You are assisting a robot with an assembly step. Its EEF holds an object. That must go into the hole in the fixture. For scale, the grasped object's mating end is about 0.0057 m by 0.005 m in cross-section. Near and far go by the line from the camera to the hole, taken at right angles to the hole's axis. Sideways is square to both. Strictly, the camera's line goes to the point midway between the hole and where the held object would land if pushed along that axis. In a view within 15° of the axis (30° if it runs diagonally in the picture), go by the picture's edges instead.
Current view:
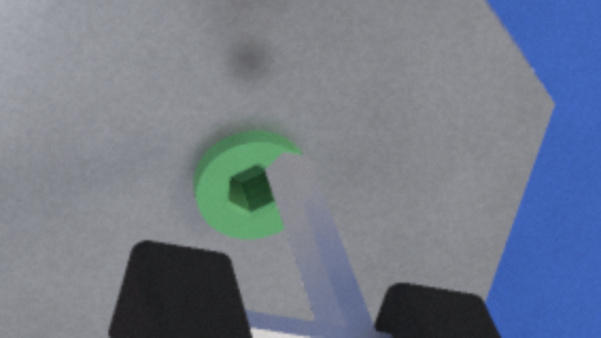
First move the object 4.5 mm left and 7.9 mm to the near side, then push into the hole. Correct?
No. That move goes the wrong way. Swing the object's rear end 3 deg to the far side, pivoting on its tip. Roll it 20 deg clockwise, as seen from its rear end. Move the object 4.5 mm left and 7.9 mm to the far side. Then push it straight in.
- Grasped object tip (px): [289, 171]
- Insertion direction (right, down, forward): [-0.02, -0.48, 0.88]
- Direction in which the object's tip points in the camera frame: [0.00, -0.44, 0.90]
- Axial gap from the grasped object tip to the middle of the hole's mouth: 9.7 mm
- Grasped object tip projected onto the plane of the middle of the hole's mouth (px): [273, 125]
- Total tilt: 3 deg
